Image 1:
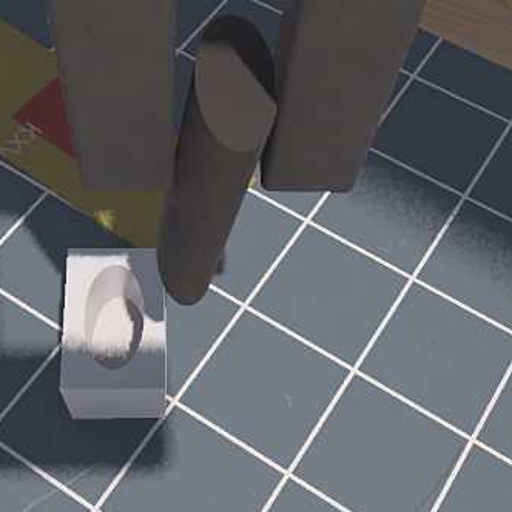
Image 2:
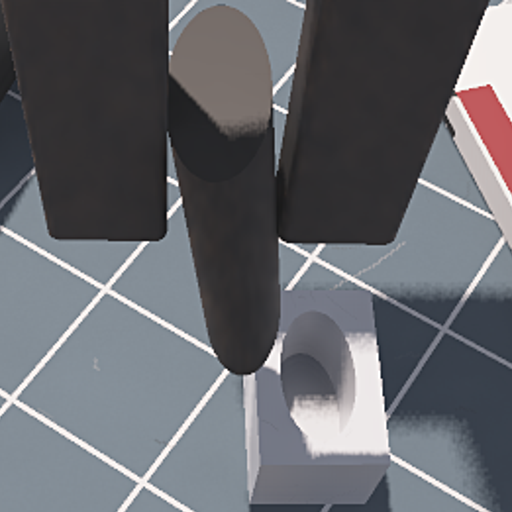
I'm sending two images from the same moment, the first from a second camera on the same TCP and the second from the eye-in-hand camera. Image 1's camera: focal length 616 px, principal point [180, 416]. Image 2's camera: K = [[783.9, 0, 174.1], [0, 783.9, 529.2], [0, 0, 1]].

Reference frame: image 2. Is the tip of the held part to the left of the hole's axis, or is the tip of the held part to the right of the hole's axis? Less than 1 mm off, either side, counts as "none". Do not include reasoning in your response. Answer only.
Left
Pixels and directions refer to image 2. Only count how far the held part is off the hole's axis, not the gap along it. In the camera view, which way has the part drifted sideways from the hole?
To the left
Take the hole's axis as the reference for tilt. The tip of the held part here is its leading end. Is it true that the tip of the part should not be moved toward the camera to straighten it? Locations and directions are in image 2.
No
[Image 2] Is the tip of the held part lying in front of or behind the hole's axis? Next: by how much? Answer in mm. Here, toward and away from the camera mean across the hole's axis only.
5.1 mm in front
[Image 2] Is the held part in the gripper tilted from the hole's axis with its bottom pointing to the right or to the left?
Right
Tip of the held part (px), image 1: [185, 249]
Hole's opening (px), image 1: [114, 315]
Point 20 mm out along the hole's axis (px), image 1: [104, 259]
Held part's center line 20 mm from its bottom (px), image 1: [210, 168]
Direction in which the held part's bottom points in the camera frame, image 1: [-0.17, 0.35, 0.92]
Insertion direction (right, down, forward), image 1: [-0.01, 0.34, 0.94]
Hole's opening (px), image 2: [317, 373]
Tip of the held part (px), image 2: [242, 304]
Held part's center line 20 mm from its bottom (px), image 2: [230, 201]
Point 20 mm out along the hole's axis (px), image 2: [343, 299]
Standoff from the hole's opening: 20.8 mm
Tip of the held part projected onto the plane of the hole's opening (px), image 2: [230, 381]
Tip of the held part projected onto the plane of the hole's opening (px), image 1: [184, 309]
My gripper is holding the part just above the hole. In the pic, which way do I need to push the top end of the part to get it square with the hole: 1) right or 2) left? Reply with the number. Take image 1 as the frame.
2
